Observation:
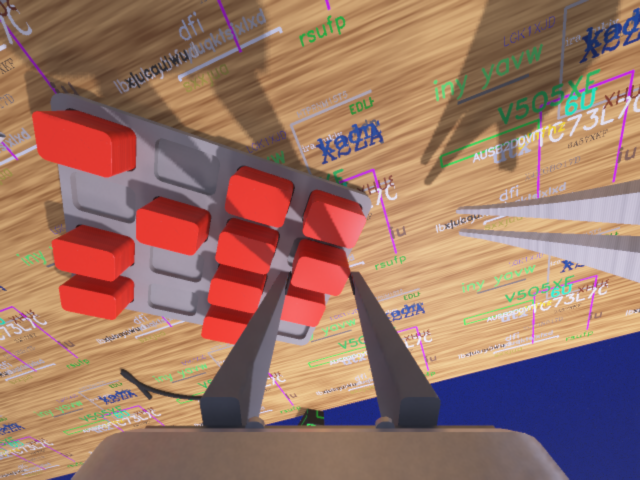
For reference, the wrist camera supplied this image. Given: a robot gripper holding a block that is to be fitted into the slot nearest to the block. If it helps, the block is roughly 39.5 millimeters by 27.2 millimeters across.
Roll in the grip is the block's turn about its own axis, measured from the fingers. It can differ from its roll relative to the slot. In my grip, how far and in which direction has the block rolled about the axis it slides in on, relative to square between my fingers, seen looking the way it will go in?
19° clockwise
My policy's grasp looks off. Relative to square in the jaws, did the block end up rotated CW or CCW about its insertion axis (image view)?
CW
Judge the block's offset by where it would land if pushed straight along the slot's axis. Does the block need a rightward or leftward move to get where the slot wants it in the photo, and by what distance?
Leftward, 3.7 mm
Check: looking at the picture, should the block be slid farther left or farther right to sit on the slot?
Farther left
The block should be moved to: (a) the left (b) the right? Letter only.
a
